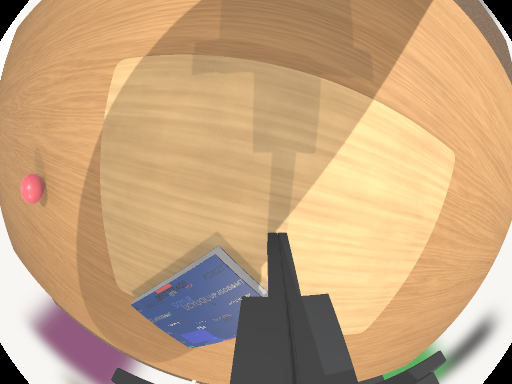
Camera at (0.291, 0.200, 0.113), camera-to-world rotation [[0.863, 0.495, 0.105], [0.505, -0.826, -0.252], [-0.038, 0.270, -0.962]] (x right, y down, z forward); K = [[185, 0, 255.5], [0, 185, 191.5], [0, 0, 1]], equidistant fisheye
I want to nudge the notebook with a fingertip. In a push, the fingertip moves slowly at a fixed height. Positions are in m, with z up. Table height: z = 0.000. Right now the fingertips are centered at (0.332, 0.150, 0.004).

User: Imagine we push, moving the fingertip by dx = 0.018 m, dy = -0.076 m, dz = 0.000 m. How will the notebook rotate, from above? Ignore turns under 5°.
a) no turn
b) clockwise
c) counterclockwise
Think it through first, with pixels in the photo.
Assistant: The push goes from (276, 239) to (246, 308).
In the photo, it goes mostly down.
The center of mass is at (199, 313).
The push's line passes right of the center of mass.
Pushing down, right of the center of mass, turns it clockwise.
Answer: b
